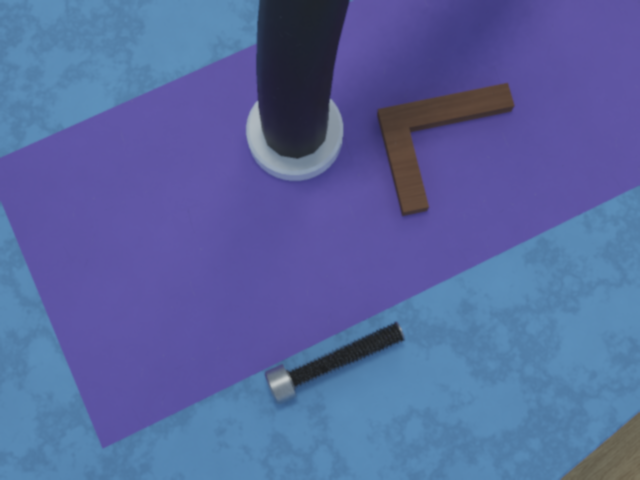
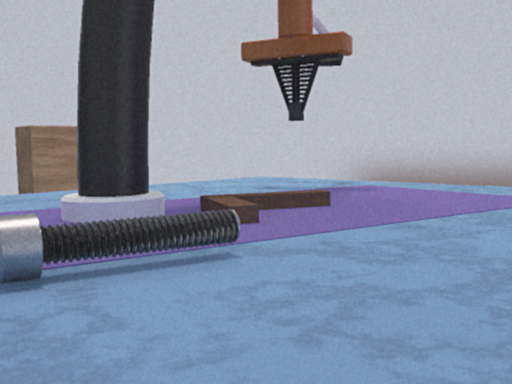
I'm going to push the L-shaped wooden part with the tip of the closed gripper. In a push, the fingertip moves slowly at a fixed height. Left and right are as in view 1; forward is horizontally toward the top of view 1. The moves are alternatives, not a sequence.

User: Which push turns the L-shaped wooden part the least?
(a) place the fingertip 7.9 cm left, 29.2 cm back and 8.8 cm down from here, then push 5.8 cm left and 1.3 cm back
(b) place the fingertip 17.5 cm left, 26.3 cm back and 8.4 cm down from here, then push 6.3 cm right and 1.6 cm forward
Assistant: (b)

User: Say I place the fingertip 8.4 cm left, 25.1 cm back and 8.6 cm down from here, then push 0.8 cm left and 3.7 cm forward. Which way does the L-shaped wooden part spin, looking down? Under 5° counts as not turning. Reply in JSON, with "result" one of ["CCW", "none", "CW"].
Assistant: {"result": "none"}

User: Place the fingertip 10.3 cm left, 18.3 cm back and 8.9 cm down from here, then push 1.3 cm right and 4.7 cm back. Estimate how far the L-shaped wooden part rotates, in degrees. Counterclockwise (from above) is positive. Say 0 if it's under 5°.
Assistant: 0

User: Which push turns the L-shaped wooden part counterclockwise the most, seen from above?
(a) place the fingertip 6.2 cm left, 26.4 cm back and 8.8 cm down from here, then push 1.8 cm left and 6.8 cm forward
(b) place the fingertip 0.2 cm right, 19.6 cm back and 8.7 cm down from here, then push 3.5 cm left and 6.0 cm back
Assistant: (a)
